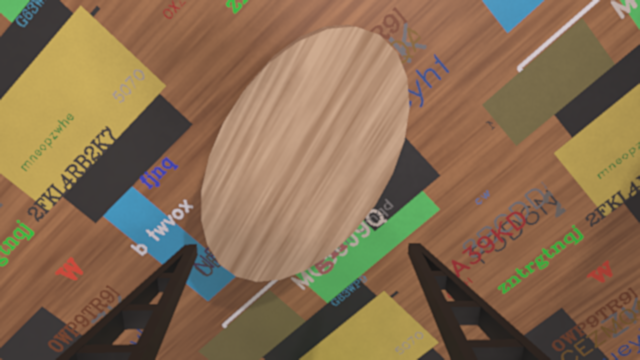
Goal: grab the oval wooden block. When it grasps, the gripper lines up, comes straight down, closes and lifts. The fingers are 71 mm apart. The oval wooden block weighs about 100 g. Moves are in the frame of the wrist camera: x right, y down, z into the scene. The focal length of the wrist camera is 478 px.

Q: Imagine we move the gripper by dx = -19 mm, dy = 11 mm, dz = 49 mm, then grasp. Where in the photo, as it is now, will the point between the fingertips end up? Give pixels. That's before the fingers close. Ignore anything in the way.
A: (265, 256)

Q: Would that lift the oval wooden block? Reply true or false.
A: false

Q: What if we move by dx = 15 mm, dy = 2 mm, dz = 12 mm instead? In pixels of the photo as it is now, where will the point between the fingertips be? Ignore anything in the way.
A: (345, 249)
